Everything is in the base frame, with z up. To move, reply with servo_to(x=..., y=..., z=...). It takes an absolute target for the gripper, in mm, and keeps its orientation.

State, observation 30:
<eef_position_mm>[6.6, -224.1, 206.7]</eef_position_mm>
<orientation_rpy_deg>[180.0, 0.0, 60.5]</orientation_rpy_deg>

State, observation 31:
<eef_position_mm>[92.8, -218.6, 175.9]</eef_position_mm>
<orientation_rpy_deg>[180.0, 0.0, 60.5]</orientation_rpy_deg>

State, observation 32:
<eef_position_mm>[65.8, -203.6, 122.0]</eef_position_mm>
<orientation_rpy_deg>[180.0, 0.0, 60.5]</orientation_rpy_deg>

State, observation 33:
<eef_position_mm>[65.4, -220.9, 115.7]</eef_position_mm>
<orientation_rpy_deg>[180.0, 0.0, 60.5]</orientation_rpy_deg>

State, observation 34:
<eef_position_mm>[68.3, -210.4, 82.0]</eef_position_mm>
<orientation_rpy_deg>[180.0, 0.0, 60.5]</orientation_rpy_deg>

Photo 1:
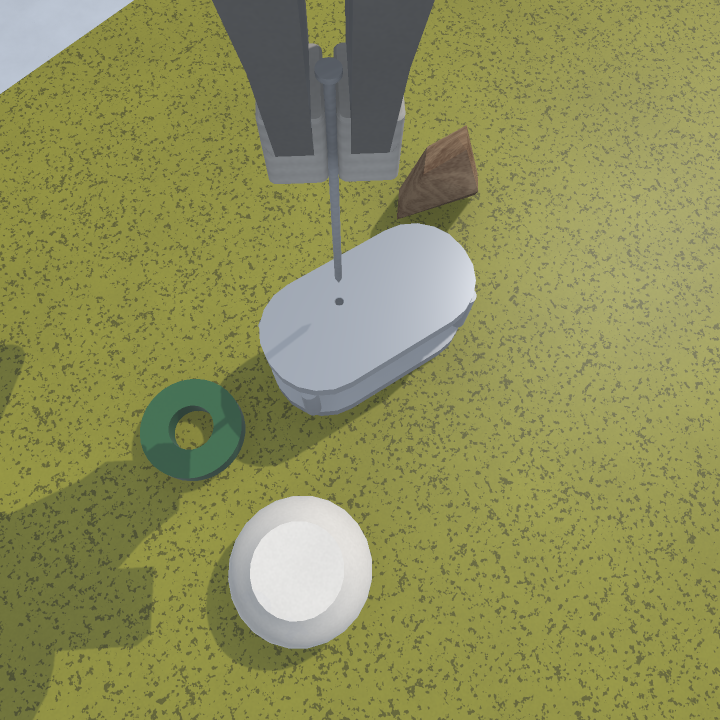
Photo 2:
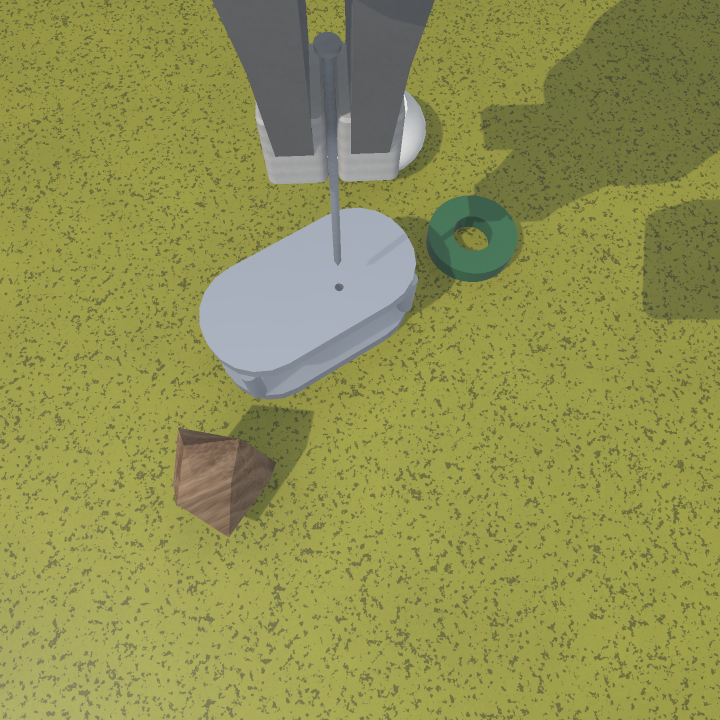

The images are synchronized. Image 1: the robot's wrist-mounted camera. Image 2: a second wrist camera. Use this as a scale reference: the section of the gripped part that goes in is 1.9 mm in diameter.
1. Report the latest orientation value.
[180.0, 0.0, 60.5]
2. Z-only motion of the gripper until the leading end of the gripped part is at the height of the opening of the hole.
servo_to(x=68.3, y=-210.4, z=69.6)
